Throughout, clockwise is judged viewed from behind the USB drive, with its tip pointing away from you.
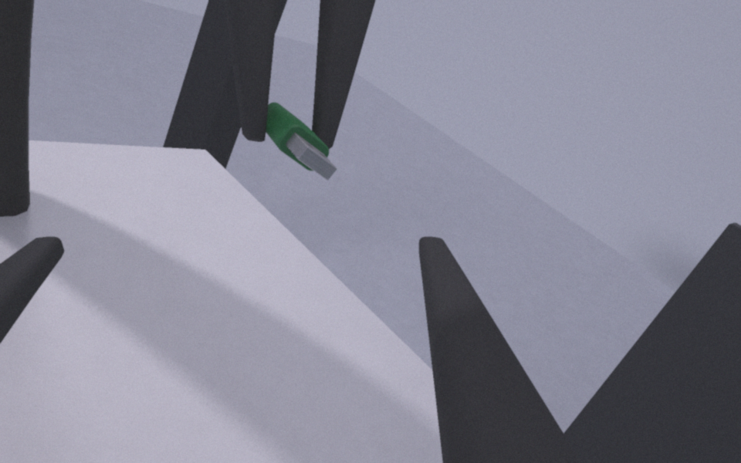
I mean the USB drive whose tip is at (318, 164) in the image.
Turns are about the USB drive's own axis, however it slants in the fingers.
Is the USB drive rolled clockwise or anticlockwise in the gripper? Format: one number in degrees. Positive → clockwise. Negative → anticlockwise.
-26
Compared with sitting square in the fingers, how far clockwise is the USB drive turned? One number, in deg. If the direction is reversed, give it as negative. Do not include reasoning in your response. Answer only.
-26
